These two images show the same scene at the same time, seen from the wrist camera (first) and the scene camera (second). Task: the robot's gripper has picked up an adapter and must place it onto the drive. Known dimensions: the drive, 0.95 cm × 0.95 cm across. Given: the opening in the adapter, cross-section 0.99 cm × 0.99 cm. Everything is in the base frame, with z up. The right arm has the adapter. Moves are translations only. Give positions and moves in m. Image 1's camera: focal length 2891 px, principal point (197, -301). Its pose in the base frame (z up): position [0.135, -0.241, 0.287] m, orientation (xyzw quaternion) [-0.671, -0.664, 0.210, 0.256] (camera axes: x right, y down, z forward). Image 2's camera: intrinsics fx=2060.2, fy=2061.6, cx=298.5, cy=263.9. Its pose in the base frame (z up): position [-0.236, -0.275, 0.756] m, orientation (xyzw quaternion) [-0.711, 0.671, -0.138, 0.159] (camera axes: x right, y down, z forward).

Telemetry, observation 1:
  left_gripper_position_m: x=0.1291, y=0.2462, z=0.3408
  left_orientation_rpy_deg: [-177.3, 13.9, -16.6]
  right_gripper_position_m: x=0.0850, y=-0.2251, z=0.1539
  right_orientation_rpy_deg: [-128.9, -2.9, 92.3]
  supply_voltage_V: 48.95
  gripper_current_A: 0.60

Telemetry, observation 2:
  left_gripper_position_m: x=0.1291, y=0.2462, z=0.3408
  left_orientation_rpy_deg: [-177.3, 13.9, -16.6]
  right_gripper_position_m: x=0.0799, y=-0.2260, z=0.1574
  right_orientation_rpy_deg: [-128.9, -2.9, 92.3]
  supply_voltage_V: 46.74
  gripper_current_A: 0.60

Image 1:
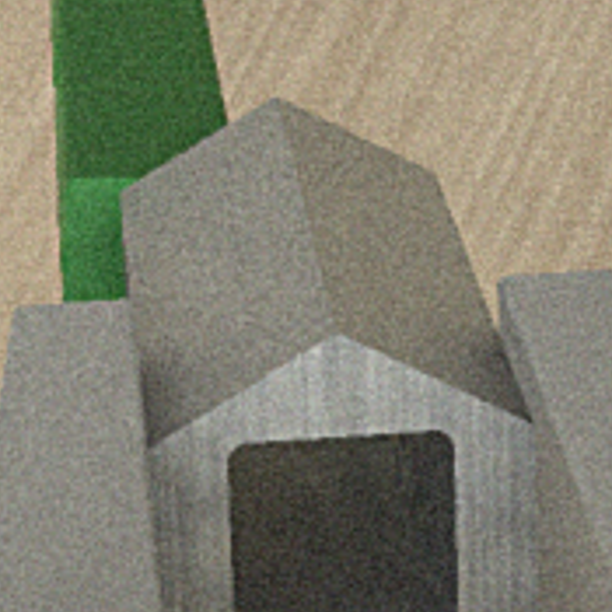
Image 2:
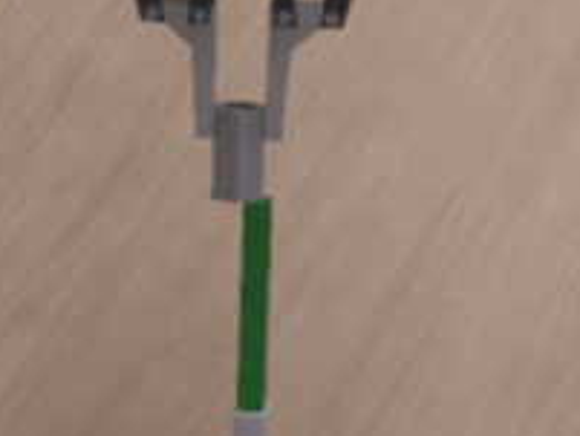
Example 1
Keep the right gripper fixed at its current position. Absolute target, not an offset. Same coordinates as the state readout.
x=0.0799, y=-0.2260, z=0.1574
